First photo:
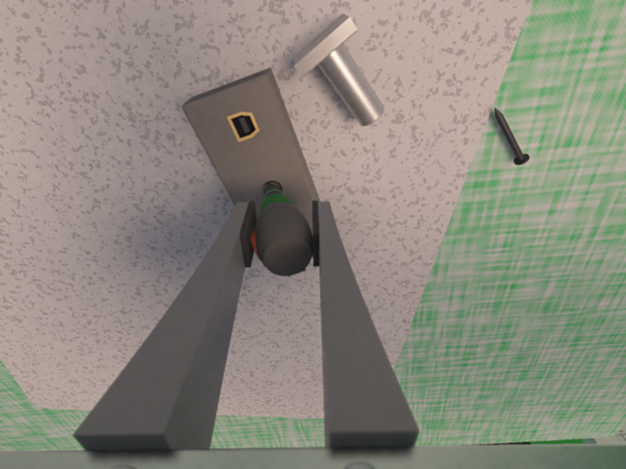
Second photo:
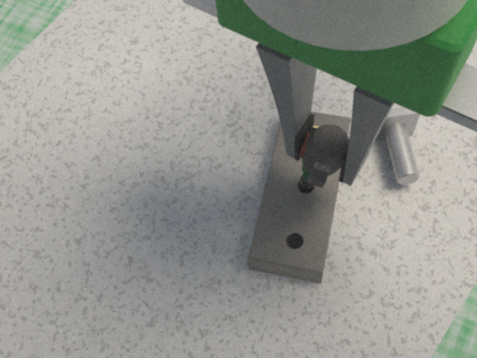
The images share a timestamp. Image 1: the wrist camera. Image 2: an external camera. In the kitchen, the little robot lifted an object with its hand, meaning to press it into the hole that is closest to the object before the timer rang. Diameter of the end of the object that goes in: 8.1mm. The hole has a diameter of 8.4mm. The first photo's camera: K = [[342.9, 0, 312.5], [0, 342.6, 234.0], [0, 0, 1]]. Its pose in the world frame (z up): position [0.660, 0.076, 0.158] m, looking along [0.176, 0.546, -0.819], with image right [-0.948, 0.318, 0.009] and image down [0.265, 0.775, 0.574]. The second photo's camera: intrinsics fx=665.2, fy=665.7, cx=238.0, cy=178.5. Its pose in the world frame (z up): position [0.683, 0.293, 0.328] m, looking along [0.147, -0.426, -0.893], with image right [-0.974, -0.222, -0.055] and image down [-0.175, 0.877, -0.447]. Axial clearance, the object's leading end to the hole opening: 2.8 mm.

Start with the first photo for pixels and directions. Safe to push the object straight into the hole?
Not yet. Tilt the object's back end 10.7° left and 3.2° to the far side, pivoting on its tip. Shift the object 1.3 mm to the far side. Then push it straight in.
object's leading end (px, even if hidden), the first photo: (272, 189)
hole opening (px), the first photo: (272, 189)
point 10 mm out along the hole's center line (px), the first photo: (270, 200)
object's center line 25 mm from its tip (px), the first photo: (278, 218)
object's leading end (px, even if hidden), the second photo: (307, 181)
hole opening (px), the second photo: (305, 185)
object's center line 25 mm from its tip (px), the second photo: (318, 162)
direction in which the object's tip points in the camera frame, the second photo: [-0.12, 0.36, 0.93]
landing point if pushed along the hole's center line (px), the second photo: (307, 183)
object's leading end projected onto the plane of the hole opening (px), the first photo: (272, 186)
